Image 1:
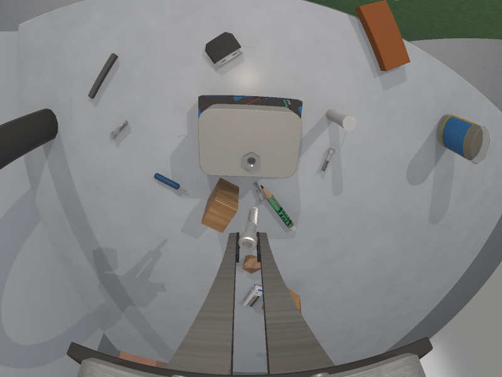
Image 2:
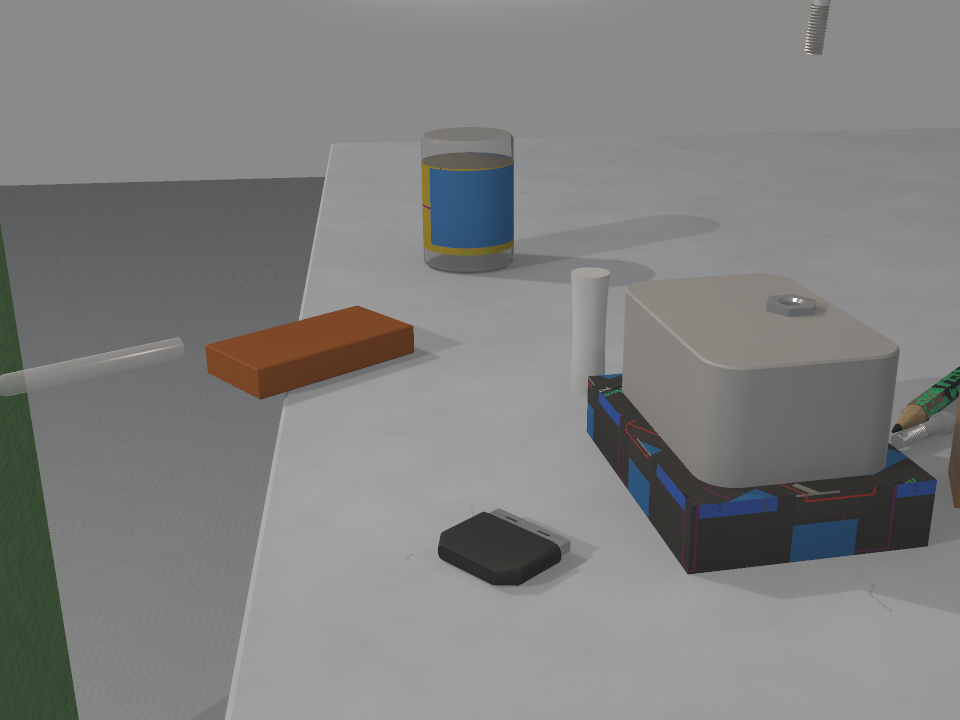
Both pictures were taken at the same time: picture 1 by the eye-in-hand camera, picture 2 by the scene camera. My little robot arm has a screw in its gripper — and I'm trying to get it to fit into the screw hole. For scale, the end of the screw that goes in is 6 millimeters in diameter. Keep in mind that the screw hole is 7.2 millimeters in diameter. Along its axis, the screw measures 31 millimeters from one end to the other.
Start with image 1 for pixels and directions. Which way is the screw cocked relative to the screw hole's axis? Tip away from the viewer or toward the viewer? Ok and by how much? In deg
away, 1 deg
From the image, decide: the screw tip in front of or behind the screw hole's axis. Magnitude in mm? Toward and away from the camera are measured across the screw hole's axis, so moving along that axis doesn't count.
behind, 0.1 mm
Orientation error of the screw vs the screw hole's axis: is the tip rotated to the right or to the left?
right
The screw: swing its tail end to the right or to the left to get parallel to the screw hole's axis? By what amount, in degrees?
right, 8 deg
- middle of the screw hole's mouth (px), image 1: [251, 161]
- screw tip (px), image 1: [254, 211]
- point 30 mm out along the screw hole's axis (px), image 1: [252, 174]
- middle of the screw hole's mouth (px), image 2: [791, 301]
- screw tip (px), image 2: [813, 53]
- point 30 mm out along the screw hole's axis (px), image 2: [798, 216]
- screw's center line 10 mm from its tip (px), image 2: [818, 21]
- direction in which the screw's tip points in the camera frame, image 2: [-0.01, 0.88, 0.47]
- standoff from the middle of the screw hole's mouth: 83.1 mm
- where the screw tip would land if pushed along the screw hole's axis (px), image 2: [791, 301]
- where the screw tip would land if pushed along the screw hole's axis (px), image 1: [251, 161]
